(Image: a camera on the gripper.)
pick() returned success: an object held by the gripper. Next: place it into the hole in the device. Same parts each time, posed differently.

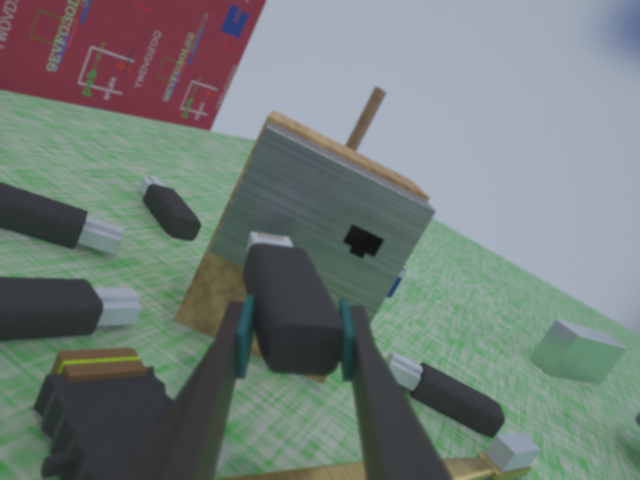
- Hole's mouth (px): [363, 240]
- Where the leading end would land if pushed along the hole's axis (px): [270, 232]
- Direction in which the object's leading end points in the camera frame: [-0.24, -0.38, 0.89]

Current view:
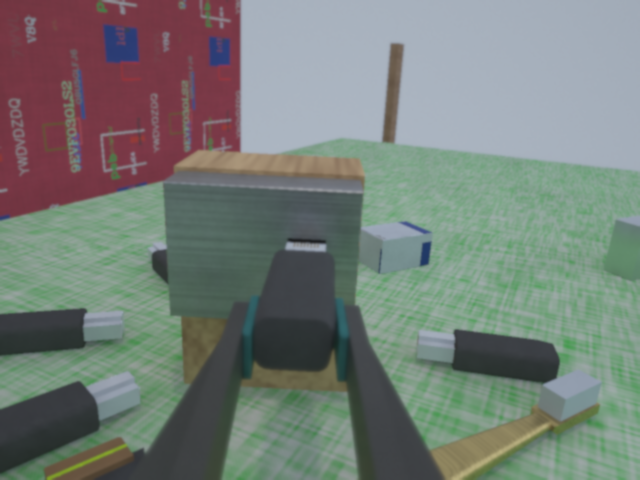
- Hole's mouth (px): [306, 249]
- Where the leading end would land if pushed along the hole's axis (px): [306, 249]
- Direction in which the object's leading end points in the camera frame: [0.02, -0.31, 0.95]

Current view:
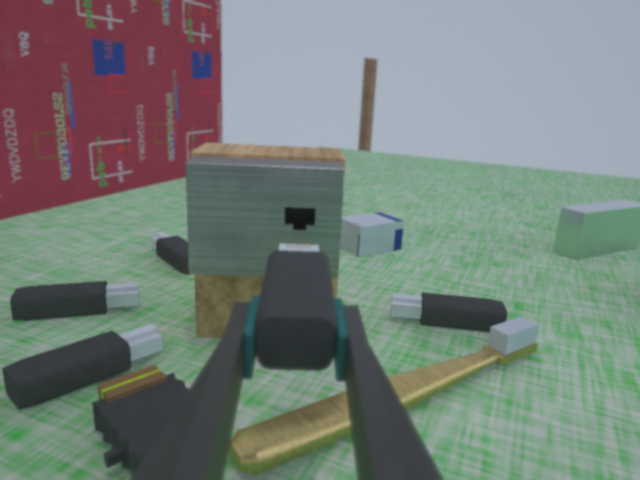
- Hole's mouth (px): [300, 216]
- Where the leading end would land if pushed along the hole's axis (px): [300, 216]
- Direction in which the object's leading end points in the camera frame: [-0.03, -0.30, 0.95]

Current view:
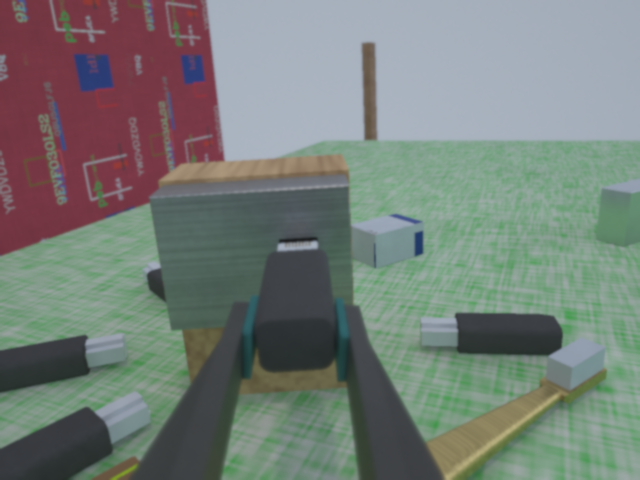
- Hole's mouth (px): [299, 248]
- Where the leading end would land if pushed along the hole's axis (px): [298, 248]
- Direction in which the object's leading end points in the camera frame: [-0.03, -0.31, 0.95]
